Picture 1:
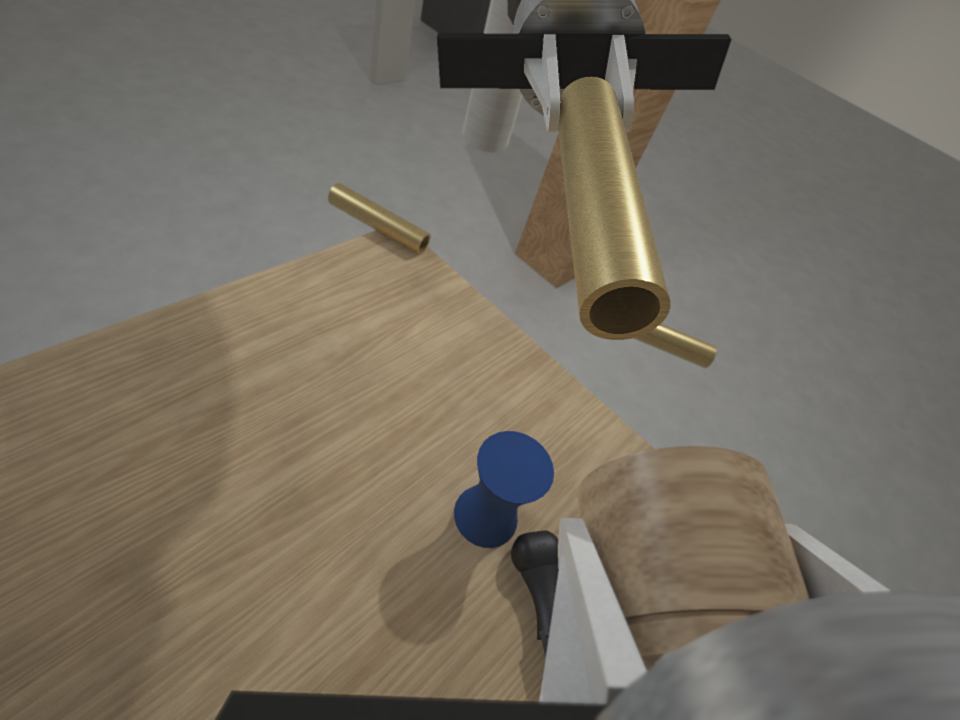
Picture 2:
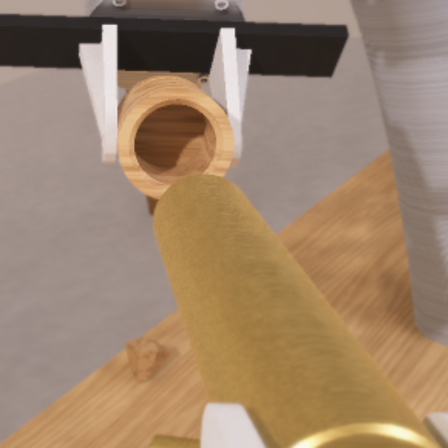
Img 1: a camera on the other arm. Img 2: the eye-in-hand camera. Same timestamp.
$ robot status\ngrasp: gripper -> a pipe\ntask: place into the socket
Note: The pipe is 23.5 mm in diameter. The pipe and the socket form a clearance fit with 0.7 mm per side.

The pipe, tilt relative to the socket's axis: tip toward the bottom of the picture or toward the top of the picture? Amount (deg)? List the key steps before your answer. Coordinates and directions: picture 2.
Tip at (202, 221)
50 mm back along its center line: (246, 304)
If it were straight, that would be at (246, 304)
The difference has a component of 0.0 px toward the bottom of the picture
At about 5.17 px/mm, that's 0.0 / 5.17 = 0.0 mm
Its back end leans asin(0.0 / 50) = 0° that way
Answer: 0 degrees
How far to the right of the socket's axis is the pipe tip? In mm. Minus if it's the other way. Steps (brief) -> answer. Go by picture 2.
Tip at (202, 221), socket at (175, 145)
Gap along the axis ≈ 53.5 mm
Pushed straight in, it lands at (174, 168)
Its miss has a component of 1.1 px left
Scale that way ≈ 3.32 px/mm
Offset = 1.1 / 3.32 = 0.3 mm
Answer: -0.3
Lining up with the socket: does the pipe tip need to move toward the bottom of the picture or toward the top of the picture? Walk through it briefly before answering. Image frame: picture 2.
Tip at (202, 221), socket at (175, 145)
Gap along the axis ≈ 53.5 mm
Pushed straight in, it lands at (174, 168)
Its miss has a component of 22.4 px toward the bottom of the picture
Scale that way ≈ 3.22 px/mm
Offset = 22.4 / 3.22 = 7.0 mm
Answer: up
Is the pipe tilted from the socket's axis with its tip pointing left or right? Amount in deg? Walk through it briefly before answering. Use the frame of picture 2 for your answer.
Tip at (202, 221)
50 mm back along its center line: (246, 304)
If it were straight, that would be at (246, 304)
The difference has a component of 0.0 px left
At about 5.58 px/mm, that's 0.0 / 5.58 = 0.0 mm
Its back end leans asin(0.0 / 50) = 0° that way
Answer: 0 degrees
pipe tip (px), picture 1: (624, 311)
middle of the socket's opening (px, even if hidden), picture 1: (669, 490)
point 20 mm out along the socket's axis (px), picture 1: (651, 402)
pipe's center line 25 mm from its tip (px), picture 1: (612, 249)
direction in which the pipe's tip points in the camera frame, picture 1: [-0.03, 0.79, -0.61]
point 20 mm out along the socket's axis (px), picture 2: (185, 161)
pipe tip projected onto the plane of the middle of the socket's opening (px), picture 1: (660, 504)
